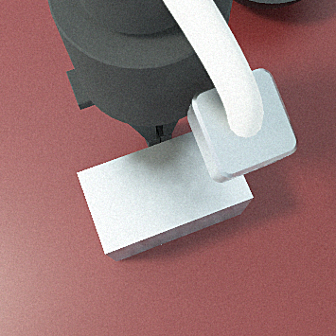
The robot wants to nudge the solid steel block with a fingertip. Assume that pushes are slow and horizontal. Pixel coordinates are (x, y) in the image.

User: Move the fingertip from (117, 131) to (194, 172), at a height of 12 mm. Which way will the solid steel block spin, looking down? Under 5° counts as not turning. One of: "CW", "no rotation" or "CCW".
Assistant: CW

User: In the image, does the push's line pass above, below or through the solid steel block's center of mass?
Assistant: Above it

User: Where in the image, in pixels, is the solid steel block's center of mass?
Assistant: (165, 195)

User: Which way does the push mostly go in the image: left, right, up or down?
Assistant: right
